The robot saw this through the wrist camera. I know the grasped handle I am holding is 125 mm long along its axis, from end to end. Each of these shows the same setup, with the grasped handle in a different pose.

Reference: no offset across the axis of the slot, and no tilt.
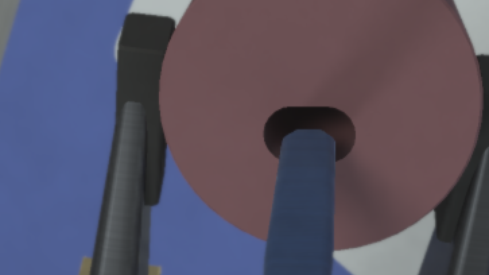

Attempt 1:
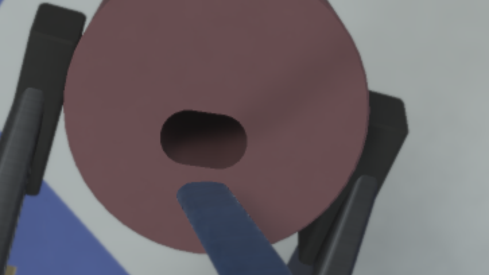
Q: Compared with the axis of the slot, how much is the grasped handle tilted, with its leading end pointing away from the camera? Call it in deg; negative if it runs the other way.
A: 5
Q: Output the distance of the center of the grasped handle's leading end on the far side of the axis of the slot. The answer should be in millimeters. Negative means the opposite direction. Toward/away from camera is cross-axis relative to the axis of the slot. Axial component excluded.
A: 5.2
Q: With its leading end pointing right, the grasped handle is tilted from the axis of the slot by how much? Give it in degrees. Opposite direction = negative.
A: -9
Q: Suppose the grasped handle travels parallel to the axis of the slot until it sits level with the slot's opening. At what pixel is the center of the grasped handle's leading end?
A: (199,170)
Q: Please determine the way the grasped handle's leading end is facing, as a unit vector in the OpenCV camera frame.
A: [-0.17, -0.11, 0.98]

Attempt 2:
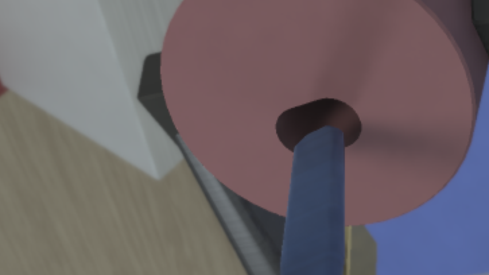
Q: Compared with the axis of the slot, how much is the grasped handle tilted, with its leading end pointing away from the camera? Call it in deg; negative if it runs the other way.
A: 19
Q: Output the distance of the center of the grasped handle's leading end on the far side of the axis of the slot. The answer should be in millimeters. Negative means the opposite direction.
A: 0.1
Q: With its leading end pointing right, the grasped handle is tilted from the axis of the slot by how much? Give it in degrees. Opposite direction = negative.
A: -6
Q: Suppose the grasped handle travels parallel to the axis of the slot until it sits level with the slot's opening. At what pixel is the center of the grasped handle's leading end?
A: (321,130)
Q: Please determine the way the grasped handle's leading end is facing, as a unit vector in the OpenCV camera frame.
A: [0.11, -0.26, 0.96]

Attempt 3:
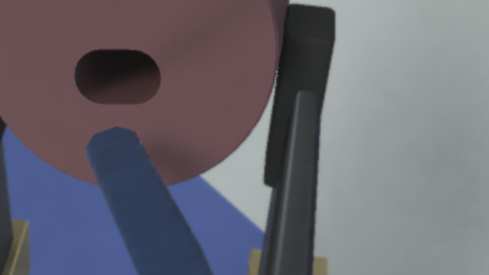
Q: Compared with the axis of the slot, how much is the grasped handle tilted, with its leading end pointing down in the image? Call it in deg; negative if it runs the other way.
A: 0
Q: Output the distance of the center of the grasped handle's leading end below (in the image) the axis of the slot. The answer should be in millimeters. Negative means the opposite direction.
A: 6.0
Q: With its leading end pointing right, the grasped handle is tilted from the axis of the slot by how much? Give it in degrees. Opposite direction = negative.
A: -21
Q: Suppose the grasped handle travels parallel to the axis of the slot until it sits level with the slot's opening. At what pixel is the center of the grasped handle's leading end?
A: (120,112)
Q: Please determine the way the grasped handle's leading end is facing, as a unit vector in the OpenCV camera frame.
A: [-0.26, -0.26, 0.93]
